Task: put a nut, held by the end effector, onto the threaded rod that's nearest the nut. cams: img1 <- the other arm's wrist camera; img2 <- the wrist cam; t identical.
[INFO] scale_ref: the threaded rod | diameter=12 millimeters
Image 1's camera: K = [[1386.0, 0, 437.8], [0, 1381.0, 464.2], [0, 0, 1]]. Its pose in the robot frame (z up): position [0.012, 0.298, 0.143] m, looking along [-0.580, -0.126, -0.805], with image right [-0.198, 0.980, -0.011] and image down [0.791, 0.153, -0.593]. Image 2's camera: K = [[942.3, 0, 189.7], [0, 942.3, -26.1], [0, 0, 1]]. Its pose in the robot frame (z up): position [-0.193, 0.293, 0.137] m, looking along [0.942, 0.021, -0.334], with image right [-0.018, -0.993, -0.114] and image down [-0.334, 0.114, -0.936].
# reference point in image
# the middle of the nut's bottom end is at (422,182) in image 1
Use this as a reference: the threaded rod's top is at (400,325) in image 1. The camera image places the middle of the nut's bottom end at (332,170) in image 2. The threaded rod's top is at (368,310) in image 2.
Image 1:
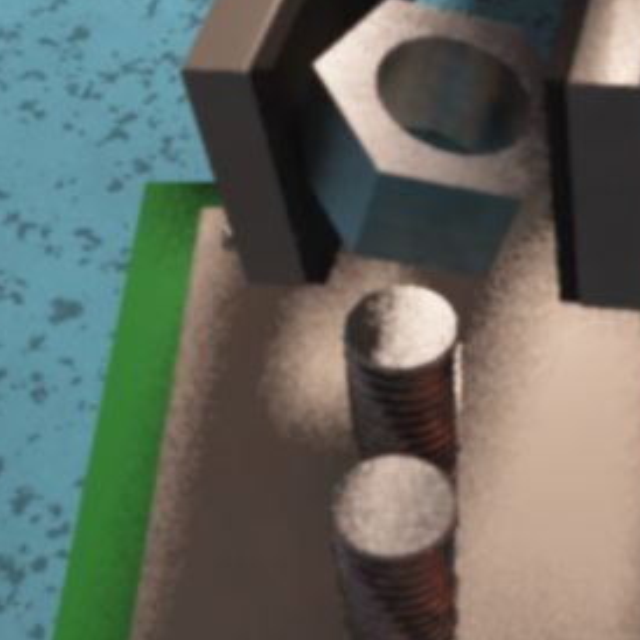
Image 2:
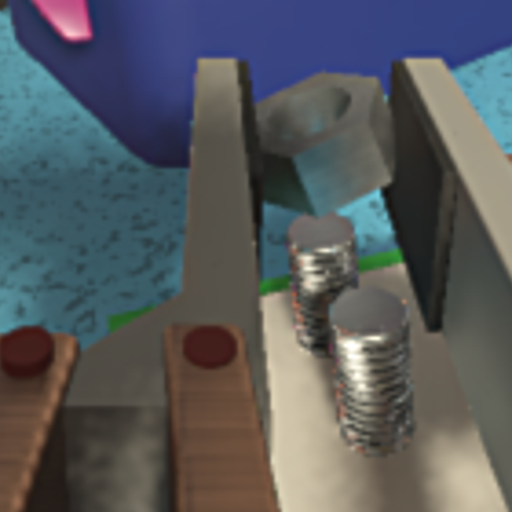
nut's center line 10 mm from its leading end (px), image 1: (453,96)
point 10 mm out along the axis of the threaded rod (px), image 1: (397,253)
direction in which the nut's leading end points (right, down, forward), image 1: [-0.25, 0.51, 0.82]
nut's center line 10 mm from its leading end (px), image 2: (308,112)
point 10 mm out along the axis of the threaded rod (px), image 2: (365,254)
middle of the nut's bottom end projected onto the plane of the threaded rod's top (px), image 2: (342,298)
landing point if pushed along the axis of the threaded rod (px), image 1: (427,356)

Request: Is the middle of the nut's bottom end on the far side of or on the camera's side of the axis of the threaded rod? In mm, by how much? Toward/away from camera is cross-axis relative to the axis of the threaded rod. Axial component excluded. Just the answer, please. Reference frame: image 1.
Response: camera's side, 4.2 mm

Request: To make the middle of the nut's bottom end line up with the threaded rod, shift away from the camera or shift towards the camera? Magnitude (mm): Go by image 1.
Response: away, 4.2 mm

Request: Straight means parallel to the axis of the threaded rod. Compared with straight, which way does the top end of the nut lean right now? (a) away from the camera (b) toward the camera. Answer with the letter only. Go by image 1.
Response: b

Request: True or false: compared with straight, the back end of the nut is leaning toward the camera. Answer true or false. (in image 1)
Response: true

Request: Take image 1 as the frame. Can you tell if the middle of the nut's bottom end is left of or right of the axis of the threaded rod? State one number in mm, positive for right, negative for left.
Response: +2.5

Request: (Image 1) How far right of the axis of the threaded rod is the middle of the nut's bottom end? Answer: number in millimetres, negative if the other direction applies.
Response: +2.5

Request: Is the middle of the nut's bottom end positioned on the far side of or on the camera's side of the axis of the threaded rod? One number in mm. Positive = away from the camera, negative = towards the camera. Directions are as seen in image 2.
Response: +3.0

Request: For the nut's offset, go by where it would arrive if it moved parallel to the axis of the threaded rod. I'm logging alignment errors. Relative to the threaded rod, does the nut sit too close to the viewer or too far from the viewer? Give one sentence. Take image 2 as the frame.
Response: It sits too far from the viewer.
